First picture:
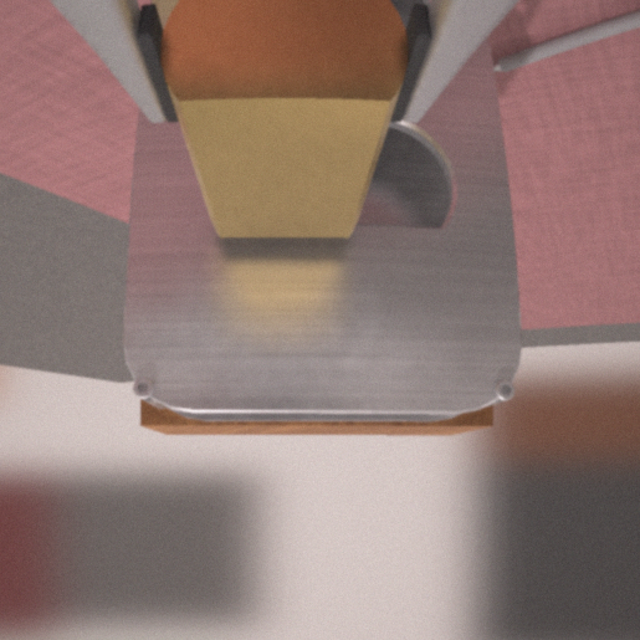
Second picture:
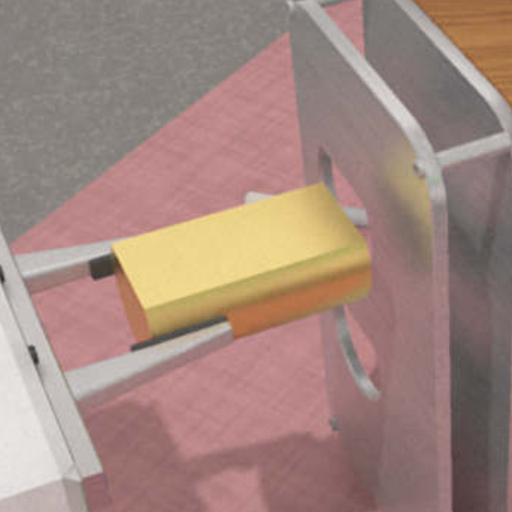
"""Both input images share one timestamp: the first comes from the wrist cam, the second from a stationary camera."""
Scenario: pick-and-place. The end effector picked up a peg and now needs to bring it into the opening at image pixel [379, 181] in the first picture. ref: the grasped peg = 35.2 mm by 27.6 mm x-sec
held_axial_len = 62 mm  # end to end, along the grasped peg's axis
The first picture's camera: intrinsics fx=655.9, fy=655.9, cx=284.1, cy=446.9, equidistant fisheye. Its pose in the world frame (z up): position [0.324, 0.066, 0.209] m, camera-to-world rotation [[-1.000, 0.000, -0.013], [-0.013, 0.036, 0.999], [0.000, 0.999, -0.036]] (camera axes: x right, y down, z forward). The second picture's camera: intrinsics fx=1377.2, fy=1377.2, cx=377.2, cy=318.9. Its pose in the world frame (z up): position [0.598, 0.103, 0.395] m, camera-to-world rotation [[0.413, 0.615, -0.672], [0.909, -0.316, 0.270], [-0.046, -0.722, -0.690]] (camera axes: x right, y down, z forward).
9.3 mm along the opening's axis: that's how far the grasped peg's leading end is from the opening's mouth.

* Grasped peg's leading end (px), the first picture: (284, 196)
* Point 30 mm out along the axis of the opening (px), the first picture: (400, 121)
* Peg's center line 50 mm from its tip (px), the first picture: (284, 82)
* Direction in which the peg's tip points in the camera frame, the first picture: [0.00, 0.00, 1.00]
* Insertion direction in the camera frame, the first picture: [-0.01, 0.04, 1.00]
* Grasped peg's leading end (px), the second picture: (344, 238)
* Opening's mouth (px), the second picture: (344, 206)
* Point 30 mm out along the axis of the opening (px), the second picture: (249, 237)
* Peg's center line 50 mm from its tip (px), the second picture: (174, 291)
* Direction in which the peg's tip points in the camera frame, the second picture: [0.91, -0.30, 0.30]
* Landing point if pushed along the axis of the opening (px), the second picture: (375, 228)
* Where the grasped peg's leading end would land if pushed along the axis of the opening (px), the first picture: (284, 211)
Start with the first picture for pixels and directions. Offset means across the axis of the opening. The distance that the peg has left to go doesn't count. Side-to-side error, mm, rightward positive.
-21 mm
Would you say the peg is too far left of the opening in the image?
Yes
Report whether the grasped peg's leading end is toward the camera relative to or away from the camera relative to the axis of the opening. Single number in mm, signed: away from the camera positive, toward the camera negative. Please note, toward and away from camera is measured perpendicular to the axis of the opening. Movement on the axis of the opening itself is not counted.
-13
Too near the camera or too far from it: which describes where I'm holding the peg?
Too near the camera.
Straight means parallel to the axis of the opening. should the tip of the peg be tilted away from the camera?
no
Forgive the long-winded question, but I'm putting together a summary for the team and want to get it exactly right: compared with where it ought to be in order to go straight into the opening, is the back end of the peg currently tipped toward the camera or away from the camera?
Toward
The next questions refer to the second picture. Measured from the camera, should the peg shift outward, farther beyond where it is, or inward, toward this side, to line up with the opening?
Outward
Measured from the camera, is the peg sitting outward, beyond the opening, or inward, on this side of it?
Inward
